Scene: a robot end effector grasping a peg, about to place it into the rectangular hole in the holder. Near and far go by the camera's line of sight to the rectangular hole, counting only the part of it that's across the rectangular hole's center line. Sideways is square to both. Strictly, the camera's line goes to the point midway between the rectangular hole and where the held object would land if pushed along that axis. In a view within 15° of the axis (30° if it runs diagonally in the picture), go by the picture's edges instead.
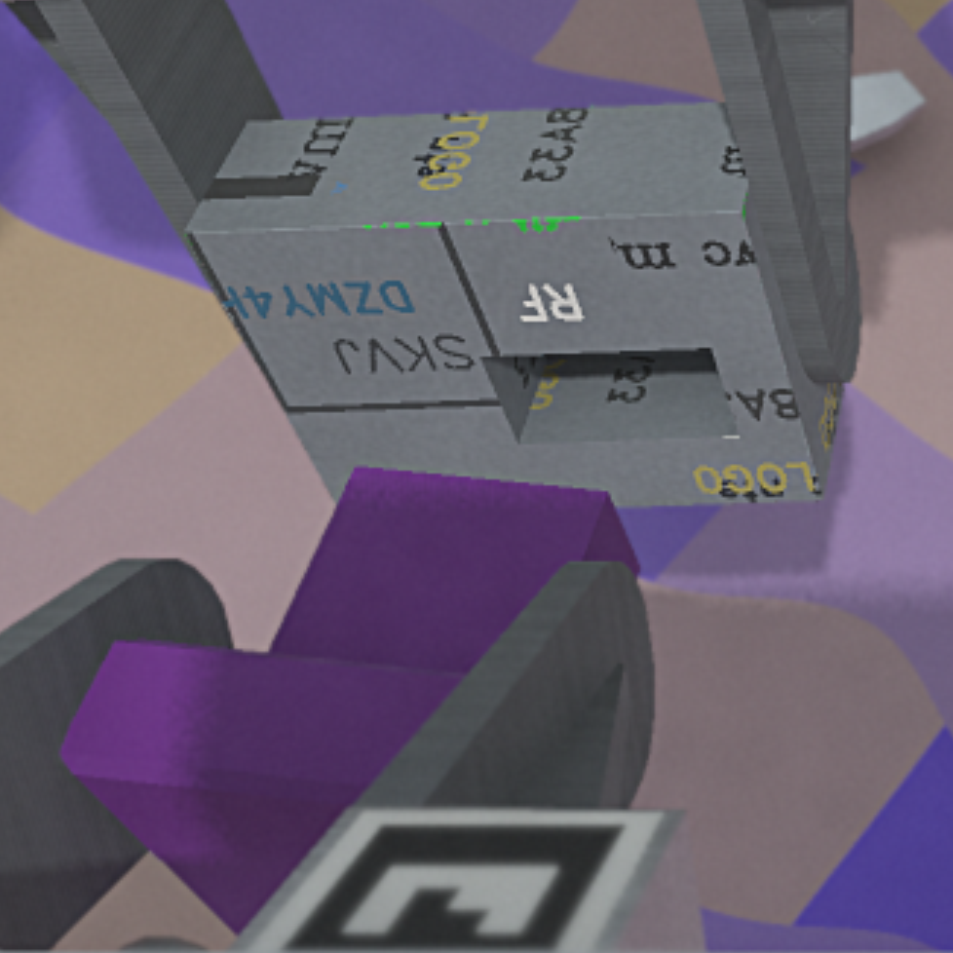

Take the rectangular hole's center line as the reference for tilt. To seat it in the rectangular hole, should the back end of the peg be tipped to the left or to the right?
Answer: right

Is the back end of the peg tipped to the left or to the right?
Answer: left

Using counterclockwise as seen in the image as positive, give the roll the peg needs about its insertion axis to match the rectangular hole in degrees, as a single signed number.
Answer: 3

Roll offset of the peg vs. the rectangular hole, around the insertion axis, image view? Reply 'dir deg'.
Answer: cw 3

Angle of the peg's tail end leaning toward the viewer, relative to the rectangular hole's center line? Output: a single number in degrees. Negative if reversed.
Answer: -10

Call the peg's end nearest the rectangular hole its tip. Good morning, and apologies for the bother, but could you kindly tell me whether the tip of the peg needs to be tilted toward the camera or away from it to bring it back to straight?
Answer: Away

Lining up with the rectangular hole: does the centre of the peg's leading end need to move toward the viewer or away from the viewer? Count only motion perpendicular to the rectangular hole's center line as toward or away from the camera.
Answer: Away

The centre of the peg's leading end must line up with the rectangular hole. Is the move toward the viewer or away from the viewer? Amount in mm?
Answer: 4.3 mm away

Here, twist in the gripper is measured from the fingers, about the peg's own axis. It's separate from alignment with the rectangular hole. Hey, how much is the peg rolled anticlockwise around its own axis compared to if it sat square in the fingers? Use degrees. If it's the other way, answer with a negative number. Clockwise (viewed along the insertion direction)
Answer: 0

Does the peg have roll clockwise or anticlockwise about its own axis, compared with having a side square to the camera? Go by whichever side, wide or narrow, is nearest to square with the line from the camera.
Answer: Anticlockwise

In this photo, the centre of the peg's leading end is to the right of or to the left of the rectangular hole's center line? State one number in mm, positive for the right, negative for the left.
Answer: -5.2

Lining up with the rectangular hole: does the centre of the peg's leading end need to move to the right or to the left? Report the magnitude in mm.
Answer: 5.2 mm right
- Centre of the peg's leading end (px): [501, 518]
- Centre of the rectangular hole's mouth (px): [612, 397]
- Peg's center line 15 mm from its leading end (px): [435, 678]
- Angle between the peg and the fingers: 32°
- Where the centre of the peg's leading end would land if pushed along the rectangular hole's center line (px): [562, 340]
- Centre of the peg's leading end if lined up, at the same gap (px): [557, 574]
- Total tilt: 11°
